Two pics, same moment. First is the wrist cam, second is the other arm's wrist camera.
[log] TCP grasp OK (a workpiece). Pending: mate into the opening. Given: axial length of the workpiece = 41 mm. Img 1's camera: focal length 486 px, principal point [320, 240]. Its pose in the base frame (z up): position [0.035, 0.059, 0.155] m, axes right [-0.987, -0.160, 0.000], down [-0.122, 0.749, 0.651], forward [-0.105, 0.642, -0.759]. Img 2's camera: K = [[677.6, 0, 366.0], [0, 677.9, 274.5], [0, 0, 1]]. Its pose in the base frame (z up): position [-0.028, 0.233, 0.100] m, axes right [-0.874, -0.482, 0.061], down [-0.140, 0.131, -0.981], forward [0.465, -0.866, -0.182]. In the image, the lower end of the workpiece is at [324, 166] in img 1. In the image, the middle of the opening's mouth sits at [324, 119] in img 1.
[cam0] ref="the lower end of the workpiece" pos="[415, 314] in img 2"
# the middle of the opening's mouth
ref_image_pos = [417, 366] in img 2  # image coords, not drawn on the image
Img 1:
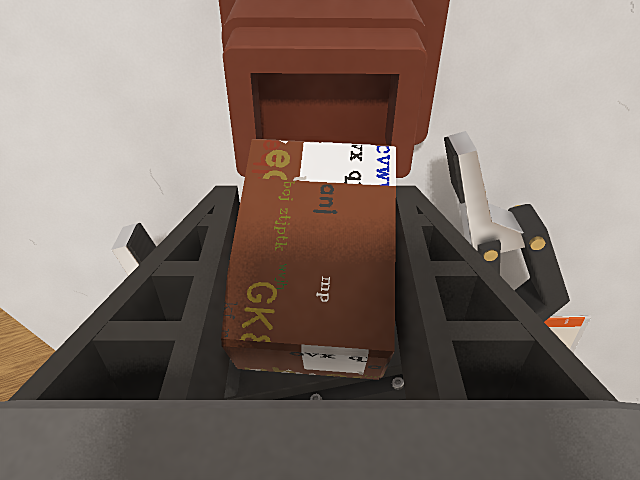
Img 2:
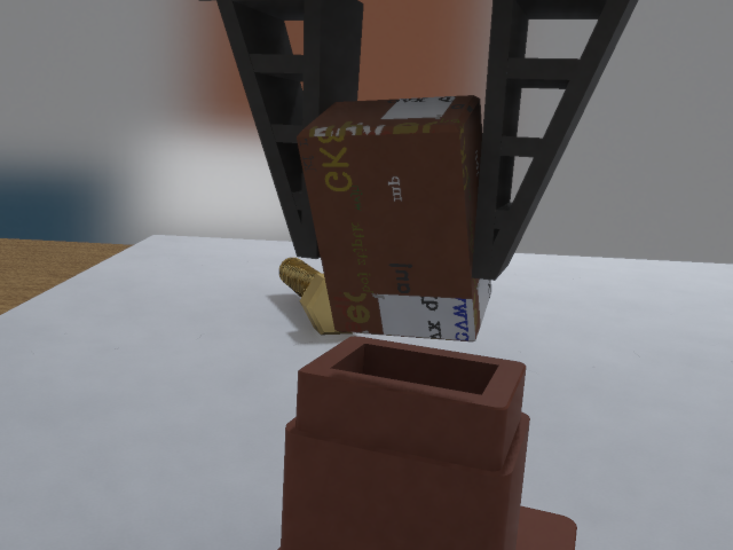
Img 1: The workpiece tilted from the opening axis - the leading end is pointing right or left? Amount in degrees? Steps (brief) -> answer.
Leading end at [324, 166]
30 mm back along its center line: [311, 301]
If it were straight, that would be at [325, 265]
The difference has a component of 15.0 px left
At about 5.87 px/mm, that's 15.0 / 5.87 = 2.6 mm
Its rear end leans asin(2.6 / 30) = 5° that way, so its leading end points right
So: 5 degrees right
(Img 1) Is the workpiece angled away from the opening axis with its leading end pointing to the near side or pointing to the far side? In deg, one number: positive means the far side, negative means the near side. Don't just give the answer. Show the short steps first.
If it were straight, the workpiece would be seen about 32° from end-on
It's seen about 54° from end-on
Its rear end leans 54 - 32 = 22° to the far side, so its leading end points to the near side
So: -22
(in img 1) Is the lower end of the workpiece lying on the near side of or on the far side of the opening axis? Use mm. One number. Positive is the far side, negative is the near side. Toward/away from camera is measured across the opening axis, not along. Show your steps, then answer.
Img 1: leading end at [324, 166], opening at [324, 119]
Img 2: leading end at [415, 314], opening at [417, 366]
Let g be the gap along the axis, d the offset away from img 1's camera, and s the offset to the right in img 1
s ≈ -0.2 mm
In img 1 it looks 9.5 mm out along the axis: 0.45 g + 0.89 d = 9.5
In img 2 it looks 10.2 mm out along the axis: 0.95 g - 0.3 d - 0.07 s = 10.2
Solving: g = 12.2 mm, d = 4.5 mm
So: 4.5
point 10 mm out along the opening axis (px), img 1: [324, 141]
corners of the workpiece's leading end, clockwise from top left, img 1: [257, 138], [390, 145], [382, 190], [266, 183]
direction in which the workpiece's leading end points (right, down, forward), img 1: [0.08, -0.88, 0.46]
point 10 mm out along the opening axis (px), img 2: [420, 320]
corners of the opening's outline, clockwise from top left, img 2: [329, 368], [364, 343], [499, 365], [481, 395]
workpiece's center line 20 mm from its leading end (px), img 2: [403, 224]
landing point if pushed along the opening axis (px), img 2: [410, 372]
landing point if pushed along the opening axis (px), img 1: [323, 137]
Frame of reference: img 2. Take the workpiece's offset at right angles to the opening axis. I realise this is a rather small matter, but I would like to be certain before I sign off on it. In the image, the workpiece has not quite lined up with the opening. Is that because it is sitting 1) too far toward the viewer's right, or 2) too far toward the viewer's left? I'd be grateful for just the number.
2
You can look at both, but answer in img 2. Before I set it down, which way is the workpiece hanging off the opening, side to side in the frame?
Left
